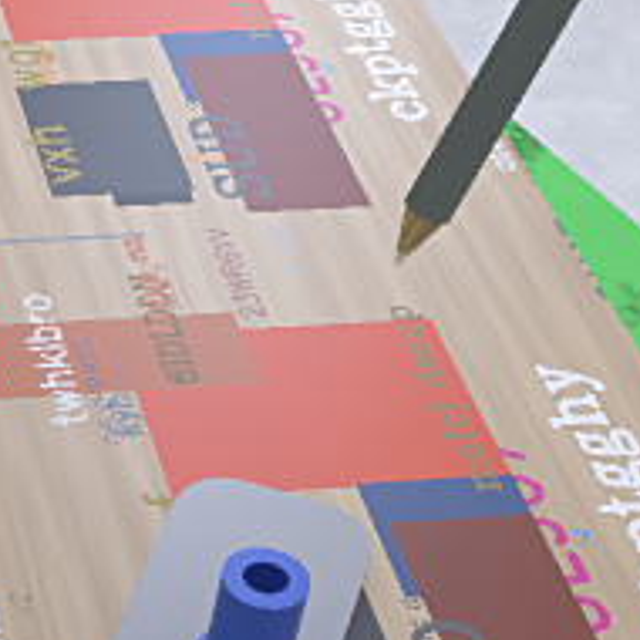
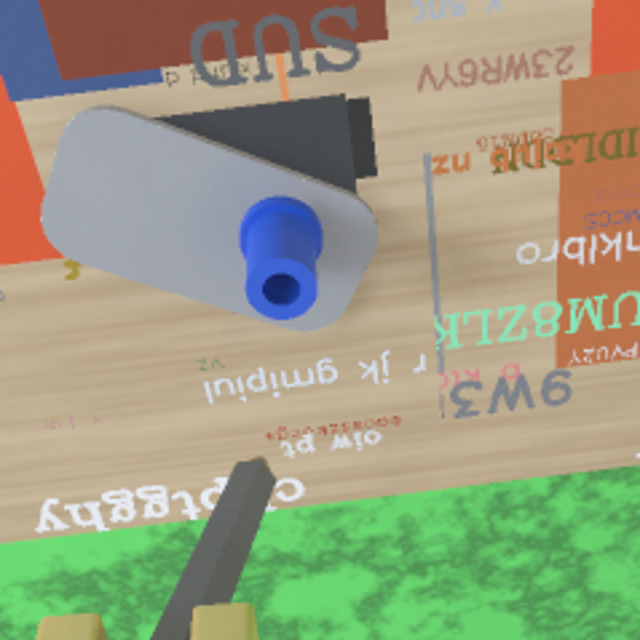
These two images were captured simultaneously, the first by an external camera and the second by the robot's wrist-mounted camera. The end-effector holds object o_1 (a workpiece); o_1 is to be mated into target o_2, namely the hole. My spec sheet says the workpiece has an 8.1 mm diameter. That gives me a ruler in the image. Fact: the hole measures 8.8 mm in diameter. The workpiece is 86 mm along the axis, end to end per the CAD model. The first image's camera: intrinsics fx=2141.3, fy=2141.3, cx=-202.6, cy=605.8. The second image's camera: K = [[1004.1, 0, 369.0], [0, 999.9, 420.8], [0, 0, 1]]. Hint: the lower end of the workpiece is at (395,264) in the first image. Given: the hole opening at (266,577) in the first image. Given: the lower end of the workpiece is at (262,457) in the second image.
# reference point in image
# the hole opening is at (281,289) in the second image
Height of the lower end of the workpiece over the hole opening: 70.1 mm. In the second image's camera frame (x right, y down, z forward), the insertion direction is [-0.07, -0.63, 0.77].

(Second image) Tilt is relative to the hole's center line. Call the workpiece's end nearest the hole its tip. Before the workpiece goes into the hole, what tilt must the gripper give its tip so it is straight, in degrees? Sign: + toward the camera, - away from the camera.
+18°

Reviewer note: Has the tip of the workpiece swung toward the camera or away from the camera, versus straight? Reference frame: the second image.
The tip has swung 18° away from the camera.

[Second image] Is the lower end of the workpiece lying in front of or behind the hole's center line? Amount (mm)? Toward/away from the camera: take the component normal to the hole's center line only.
In front, 9.9 mm

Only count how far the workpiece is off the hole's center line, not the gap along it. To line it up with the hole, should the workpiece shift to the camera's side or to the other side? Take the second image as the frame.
the other side

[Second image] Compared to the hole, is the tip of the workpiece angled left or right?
Right.

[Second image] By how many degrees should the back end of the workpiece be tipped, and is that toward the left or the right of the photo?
9°, toward the right.

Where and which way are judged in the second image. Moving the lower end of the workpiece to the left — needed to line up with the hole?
No

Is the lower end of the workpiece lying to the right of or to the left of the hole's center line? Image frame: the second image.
Left
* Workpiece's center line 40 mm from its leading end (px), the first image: (522,47)
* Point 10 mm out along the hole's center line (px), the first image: (275,539)
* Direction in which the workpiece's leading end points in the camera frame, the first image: [-0.34, 0.76, 0.56]
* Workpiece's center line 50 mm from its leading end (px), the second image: (195,611)
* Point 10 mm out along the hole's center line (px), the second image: (281,313)
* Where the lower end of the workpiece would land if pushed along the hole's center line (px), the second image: (265,252)
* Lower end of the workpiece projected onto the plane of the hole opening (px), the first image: (316,566)

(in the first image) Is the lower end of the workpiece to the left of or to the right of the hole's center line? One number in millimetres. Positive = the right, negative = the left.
8.5

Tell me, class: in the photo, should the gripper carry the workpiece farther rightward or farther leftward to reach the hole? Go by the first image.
It should carry it farther leftward.
